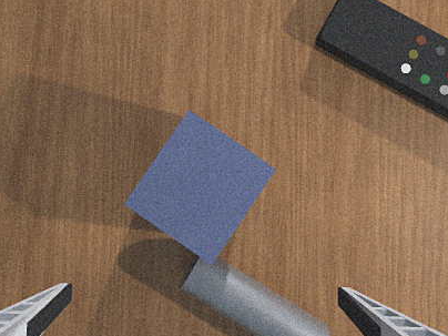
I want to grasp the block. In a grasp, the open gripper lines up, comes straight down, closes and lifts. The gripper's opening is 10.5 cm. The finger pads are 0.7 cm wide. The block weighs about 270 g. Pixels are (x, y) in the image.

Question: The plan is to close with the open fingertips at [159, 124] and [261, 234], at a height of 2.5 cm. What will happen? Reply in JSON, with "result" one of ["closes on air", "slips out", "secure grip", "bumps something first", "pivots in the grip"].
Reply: {"result": "secure grip"}
